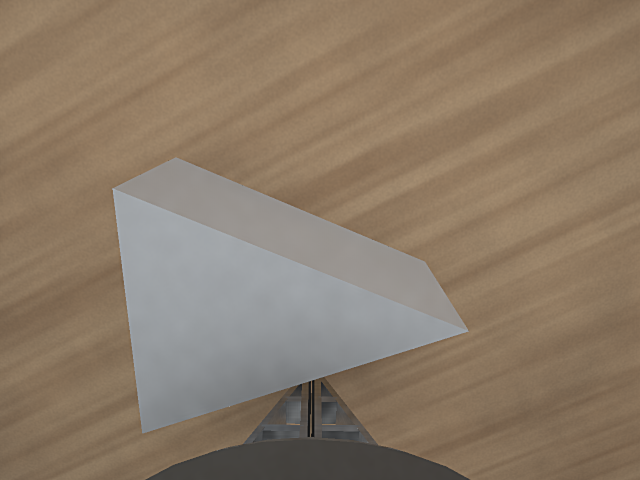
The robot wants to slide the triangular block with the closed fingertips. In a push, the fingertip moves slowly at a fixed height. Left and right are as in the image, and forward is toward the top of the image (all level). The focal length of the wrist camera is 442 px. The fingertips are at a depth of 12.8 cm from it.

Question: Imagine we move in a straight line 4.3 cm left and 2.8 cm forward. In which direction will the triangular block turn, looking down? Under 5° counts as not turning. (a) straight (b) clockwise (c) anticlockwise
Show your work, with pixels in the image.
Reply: The push goes from [311, 382] to [151, 294].
In the image, it goes mostly left.
The center of mass is at [255, 285]. Projected to the push's height, it's at [261, 267].
The push's line passes below the center of mass.
Pushing left, below the center of mass, turns it clockwise.
Answer: b

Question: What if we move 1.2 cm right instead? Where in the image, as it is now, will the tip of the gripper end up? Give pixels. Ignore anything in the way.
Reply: [352, 382]

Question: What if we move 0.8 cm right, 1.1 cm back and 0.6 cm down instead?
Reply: [339, 400]
